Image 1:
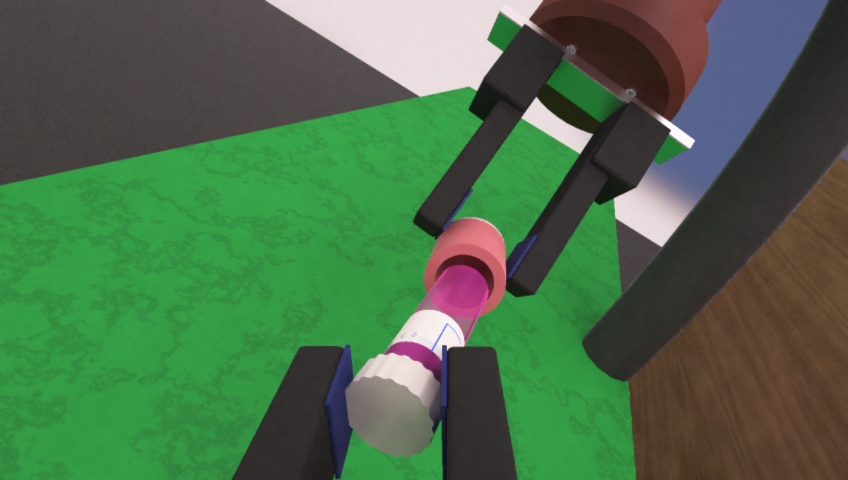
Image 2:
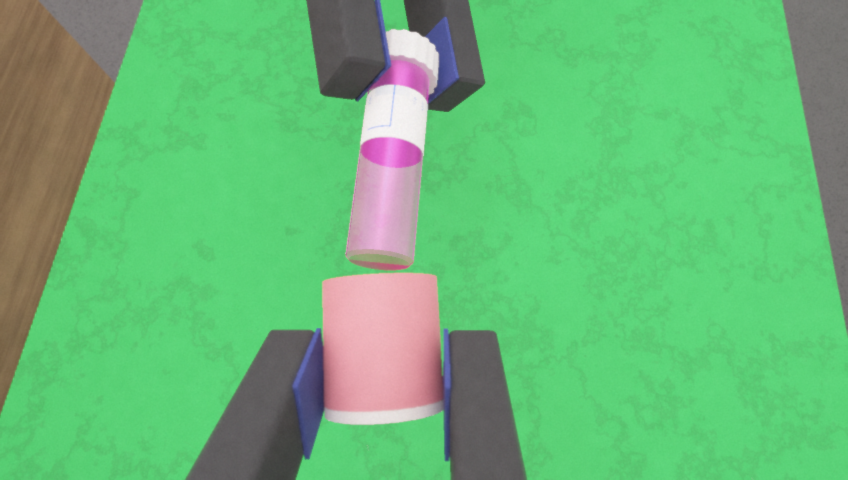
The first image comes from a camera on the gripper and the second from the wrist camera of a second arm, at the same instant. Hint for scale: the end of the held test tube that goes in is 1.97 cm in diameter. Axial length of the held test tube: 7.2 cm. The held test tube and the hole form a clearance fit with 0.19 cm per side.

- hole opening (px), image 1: (464, 282)
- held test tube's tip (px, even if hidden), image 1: (463, 287)
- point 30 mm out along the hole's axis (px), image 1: (457, 320)
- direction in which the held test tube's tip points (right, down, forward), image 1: [0.34, -0.36, 0.87]
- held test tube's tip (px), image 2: (379, 262)
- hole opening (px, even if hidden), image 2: (380, 280)
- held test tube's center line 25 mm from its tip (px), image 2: (388, 183)
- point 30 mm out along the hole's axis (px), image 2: (376, 179)
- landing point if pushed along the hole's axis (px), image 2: (380, 280)
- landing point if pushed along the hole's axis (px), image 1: (464, 281)
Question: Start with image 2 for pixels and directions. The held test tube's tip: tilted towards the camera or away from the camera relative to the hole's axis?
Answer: towards
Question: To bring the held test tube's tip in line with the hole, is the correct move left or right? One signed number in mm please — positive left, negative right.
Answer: 0
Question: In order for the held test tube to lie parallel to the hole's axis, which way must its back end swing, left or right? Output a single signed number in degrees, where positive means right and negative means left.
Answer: -8
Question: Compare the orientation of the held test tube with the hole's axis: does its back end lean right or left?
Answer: right
